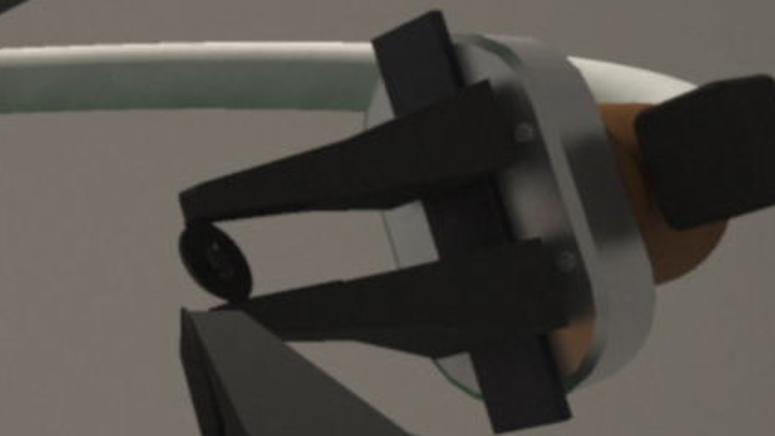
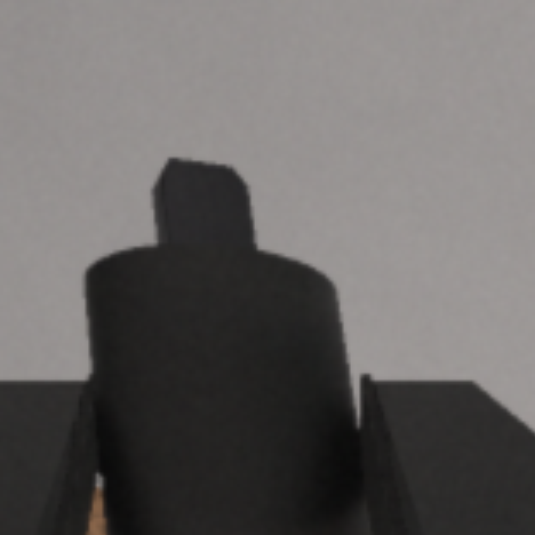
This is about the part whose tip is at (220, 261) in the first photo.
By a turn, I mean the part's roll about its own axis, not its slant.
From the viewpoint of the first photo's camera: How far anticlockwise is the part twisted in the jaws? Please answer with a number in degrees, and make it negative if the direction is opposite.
20.8

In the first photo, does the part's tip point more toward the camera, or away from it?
toward

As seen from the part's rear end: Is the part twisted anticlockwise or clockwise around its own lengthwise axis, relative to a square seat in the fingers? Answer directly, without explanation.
clockwise

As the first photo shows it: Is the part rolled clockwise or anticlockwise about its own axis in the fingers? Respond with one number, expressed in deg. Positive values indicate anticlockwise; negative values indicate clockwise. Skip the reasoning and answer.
20.8
